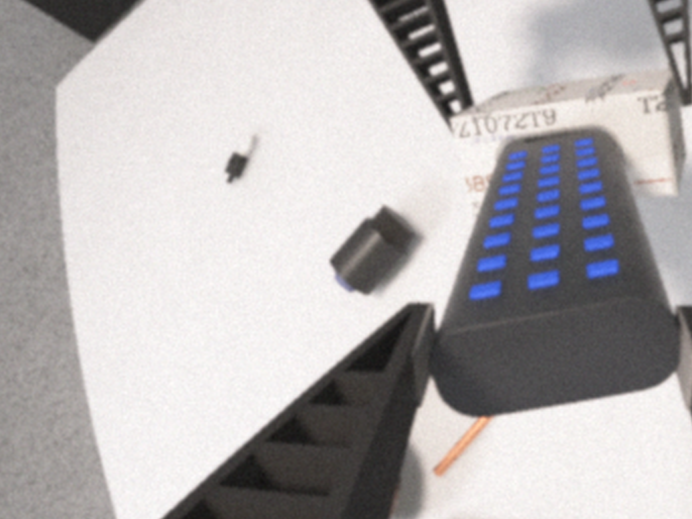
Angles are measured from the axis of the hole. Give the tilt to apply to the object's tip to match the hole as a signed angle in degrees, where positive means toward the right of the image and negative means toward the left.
+12.9°
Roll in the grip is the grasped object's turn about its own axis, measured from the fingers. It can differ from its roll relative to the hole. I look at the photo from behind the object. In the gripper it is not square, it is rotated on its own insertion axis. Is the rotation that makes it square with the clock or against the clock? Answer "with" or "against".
with
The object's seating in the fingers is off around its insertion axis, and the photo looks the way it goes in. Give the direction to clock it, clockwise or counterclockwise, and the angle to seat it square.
clockwise, 12.4°
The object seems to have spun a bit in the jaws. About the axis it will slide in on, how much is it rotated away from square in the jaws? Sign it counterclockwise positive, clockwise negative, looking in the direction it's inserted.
12.4°
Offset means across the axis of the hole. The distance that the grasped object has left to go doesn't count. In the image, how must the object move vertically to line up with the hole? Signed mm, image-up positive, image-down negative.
-1.7 mm
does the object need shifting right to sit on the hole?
no
